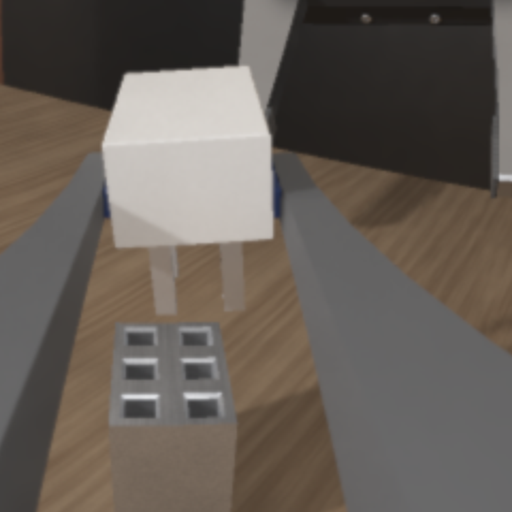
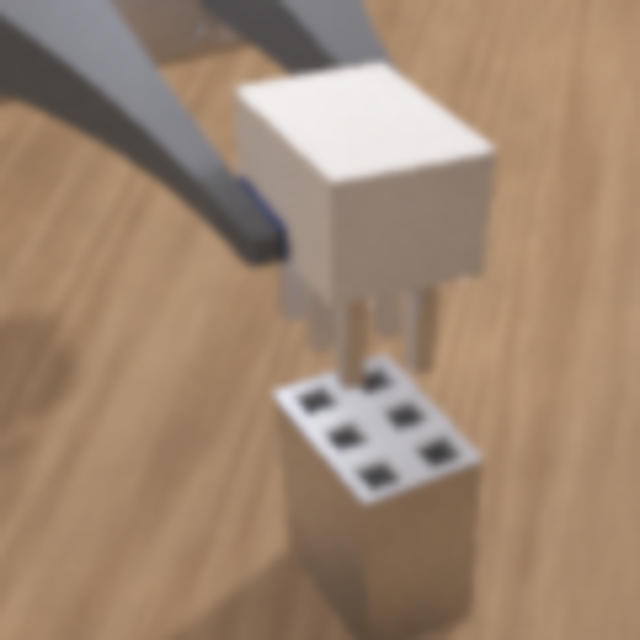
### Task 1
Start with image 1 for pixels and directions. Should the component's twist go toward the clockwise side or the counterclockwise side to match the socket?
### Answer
counterclockwise

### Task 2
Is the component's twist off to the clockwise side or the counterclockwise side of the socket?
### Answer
clockwise

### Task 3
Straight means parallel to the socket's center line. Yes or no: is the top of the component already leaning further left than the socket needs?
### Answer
yes

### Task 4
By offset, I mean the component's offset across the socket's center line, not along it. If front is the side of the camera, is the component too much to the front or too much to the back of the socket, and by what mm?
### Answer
Too much to the back, 3.8 mm.

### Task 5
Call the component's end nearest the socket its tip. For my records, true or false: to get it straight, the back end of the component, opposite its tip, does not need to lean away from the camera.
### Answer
False

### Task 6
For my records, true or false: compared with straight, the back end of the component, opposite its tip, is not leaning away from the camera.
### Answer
True

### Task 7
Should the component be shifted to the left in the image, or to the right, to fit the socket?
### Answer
It should be shifted to the left.

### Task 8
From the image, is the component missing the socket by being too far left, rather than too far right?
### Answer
No
